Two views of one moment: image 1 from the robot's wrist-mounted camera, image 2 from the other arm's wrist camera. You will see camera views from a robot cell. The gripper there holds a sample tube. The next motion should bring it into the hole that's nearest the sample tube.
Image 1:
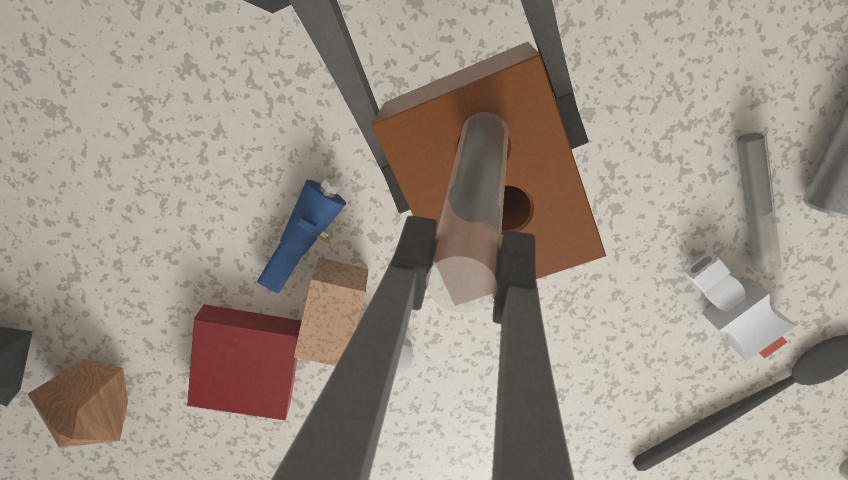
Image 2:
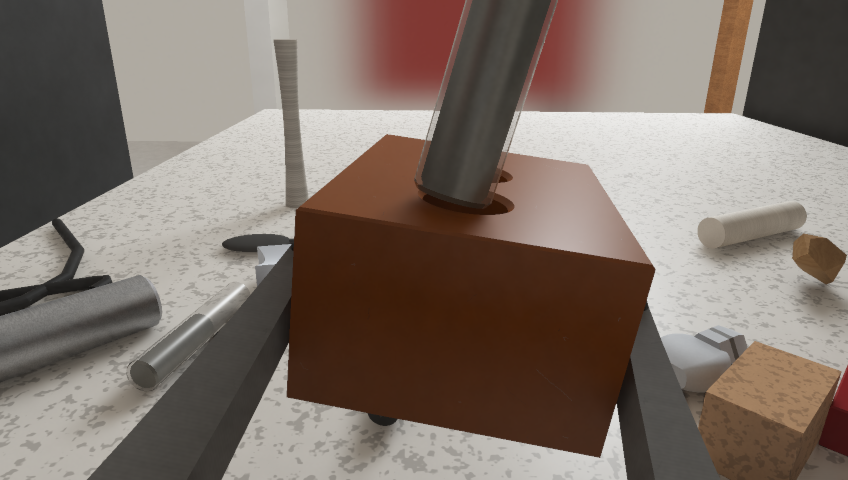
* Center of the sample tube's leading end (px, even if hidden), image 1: (485, 132)
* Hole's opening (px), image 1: (482, 147)
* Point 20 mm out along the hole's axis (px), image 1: (484, 167)
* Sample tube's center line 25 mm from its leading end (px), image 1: (479, 171)
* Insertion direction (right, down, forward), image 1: [0.06, -0.42, 0.91]
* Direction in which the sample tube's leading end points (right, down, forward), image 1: [0.15, -0.56, 0.82]
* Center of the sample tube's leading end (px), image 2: (451, 196)
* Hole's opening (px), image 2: (466, 198)
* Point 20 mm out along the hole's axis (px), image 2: (484, 81)
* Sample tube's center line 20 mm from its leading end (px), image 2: (487, 77)
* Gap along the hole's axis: 1 mm
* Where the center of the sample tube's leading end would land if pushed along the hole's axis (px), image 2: (450, 203)
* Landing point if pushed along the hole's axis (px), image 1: (485, 131)

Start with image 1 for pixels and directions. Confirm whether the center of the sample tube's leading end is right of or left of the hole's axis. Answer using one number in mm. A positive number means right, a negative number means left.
1

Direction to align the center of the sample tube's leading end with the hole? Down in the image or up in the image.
Down

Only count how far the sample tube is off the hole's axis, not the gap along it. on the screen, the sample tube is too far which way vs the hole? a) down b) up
b

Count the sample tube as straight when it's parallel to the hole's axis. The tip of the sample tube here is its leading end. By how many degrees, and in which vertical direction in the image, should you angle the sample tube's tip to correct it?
9° down

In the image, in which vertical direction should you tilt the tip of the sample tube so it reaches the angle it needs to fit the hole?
Down

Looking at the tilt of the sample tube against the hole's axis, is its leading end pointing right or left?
Right

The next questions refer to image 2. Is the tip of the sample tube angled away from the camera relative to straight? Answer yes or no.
no

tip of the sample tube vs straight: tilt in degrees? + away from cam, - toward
-6°

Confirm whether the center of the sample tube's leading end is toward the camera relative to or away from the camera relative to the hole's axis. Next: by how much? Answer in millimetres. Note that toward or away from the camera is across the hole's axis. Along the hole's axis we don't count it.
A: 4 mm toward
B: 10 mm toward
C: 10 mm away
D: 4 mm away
A

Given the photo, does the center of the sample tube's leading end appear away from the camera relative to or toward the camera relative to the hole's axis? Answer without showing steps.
Toward
